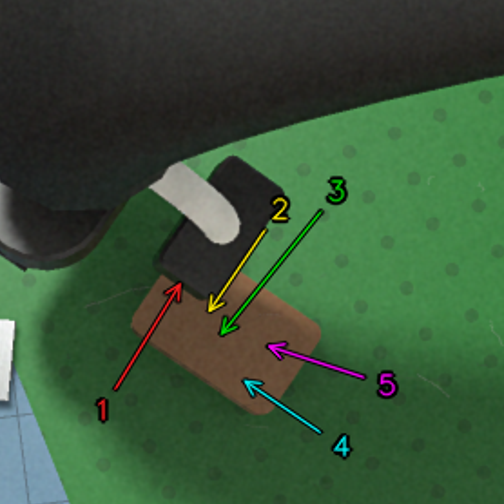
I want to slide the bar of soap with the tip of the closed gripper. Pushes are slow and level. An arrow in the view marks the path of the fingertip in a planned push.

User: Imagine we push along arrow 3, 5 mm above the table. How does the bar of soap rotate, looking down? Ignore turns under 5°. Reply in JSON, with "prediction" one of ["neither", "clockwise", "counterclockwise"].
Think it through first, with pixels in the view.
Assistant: The push goes from [320, 211] to [222, 333].
In the view, it goes mostly down.
The center of mass is at [224, 329].
The push's line passes through the center of mass.
Pushing down, through the center of mass, slides it with almost no turn.
Answer: {"prediction": "neither"}
